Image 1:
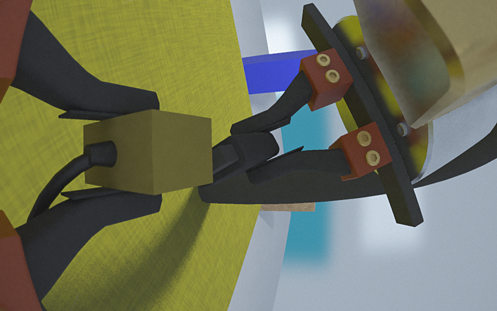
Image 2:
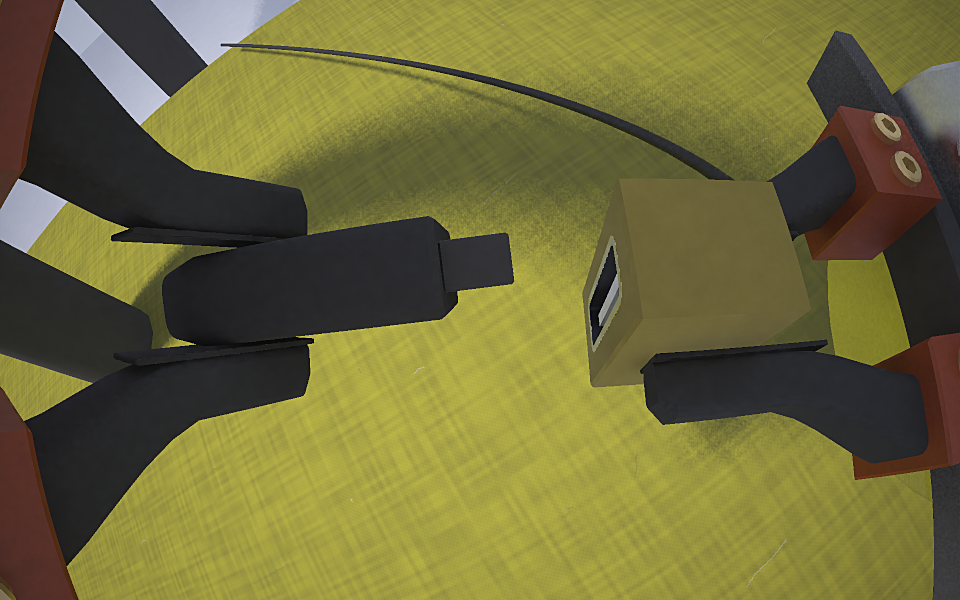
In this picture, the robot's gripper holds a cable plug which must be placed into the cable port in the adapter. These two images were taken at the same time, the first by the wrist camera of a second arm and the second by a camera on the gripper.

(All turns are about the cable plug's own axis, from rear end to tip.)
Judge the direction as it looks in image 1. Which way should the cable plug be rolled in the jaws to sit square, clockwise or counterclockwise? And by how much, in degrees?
2° clockwise

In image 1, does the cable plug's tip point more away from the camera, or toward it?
toward
